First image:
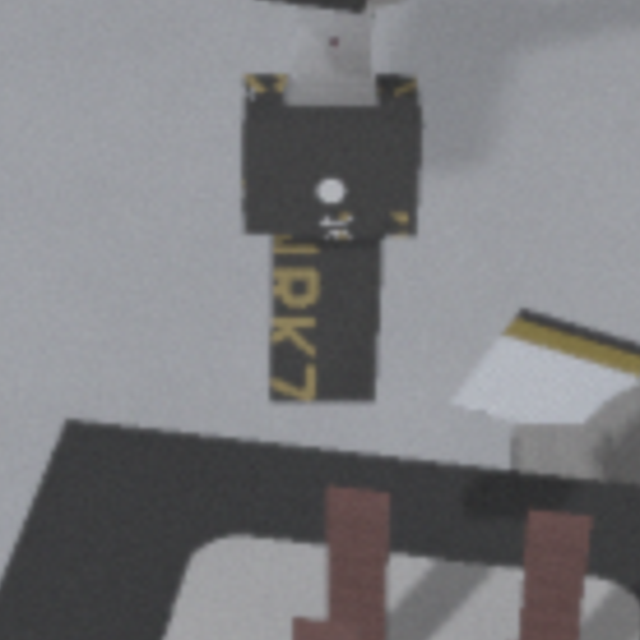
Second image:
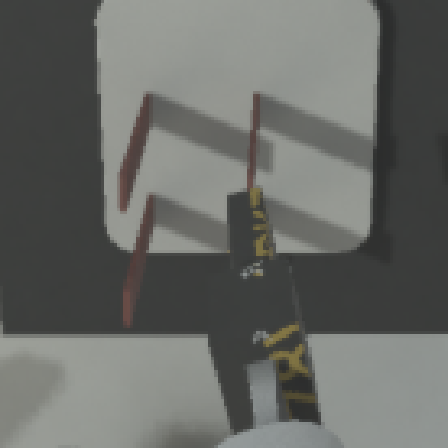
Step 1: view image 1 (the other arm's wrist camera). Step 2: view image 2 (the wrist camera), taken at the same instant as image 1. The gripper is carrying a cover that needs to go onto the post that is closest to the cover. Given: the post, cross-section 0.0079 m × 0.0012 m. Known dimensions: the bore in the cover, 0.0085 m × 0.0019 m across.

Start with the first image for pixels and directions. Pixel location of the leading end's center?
(322, 390)

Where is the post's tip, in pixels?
(358, 492)

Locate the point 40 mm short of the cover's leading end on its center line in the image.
(331, 91)

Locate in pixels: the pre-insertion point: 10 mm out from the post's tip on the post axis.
(359, 432)

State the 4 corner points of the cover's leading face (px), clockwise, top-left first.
(269, 376), (373, 376), (375, 404), (270, 404)

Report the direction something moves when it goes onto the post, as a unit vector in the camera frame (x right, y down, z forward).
[-0.01, 0.71, 0.70]

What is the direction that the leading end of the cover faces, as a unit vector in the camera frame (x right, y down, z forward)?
[-0.04, 0.78, 0.63]

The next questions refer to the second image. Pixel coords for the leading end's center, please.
(251, 220)

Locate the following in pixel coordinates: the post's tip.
(249, 195)

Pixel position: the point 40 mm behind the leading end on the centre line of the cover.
(268, 396)

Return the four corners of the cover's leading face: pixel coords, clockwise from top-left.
(225, 193), (261, 185), (276, 246), (241, 255)

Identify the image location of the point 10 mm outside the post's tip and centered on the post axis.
(247, 226)

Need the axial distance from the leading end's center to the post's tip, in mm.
15.3 mm

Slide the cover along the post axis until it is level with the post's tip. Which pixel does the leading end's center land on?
(254, 173)

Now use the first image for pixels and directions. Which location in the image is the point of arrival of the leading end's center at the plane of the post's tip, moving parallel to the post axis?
(322, 483)

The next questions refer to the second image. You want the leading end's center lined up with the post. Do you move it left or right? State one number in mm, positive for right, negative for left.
-0.6

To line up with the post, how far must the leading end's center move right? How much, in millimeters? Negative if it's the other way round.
-0.6

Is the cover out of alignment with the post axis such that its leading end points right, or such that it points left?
Left

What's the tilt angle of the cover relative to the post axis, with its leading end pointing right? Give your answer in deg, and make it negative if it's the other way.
-6

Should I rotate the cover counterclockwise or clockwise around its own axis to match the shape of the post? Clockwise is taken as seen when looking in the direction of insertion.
Clockwise

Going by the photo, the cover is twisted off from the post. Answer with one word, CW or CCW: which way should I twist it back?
CW

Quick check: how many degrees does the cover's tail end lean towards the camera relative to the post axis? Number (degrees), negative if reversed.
0

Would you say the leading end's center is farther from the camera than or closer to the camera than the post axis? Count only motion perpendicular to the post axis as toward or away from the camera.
Closer

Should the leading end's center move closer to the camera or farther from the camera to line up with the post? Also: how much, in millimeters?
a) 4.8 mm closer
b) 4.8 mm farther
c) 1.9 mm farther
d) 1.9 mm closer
b
